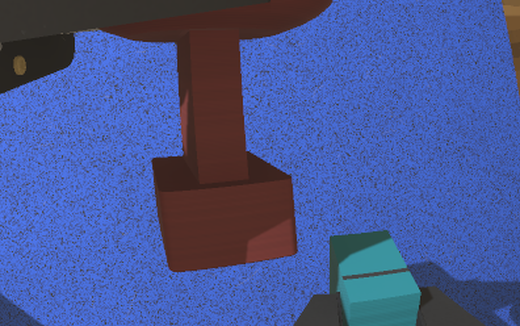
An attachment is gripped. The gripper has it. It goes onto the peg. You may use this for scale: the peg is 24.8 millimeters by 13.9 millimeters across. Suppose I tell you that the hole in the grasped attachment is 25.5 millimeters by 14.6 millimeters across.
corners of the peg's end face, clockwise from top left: (329, 235), (387, 229), (420, 292), (350, 302)
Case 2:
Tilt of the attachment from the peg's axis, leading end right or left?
right
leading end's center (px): (218, 235)
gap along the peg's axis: 5.3 mm
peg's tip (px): (371, 262)
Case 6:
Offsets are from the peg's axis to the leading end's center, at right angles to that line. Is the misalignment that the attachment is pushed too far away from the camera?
Yes
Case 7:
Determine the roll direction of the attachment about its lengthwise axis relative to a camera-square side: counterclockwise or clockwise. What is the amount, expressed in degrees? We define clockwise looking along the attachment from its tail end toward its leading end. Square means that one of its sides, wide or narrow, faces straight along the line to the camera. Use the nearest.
counterclockwise, 9°
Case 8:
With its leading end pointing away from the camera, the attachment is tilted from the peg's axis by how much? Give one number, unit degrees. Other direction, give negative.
-12
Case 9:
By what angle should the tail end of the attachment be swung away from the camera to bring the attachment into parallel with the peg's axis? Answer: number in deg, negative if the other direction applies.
-12
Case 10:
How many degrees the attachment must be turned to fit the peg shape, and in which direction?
16° clockwise
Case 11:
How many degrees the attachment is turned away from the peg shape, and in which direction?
16° counterclockwise
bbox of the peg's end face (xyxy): [329, 229, 420, 302]
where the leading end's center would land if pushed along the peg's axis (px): (220, 254)
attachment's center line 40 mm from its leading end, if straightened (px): (205, 54)
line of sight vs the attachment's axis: 70°
